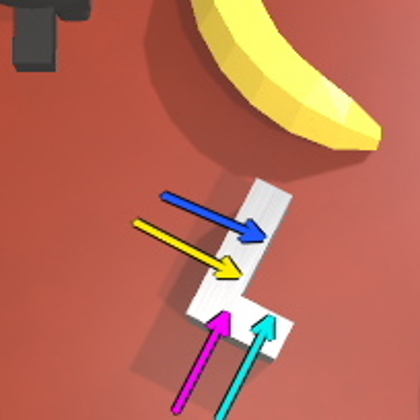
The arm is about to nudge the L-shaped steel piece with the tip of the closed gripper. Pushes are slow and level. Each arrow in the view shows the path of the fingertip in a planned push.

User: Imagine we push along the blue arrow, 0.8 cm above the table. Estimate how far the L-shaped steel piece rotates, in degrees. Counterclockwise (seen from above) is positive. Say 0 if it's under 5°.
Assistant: -32

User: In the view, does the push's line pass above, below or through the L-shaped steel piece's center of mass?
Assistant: Above it

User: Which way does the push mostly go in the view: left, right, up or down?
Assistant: right

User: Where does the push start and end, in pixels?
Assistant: From (164, 195) to (260, 237)
